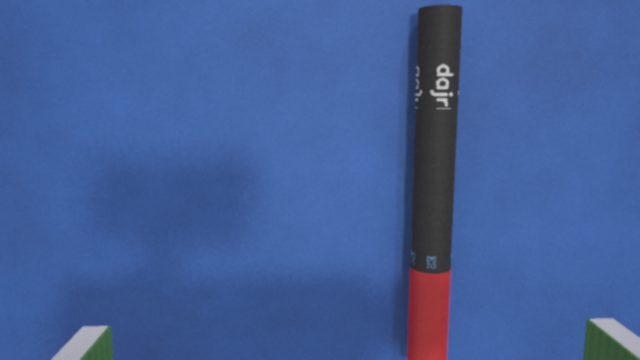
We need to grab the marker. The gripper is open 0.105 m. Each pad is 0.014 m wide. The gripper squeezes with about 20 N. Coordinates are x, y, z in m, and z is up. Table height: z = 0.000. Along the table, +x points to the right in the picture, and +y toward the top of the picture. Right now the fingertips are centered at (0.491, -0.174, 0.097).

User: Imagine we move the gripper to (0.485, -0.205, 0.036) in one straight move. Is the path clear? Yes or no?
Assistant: Yes
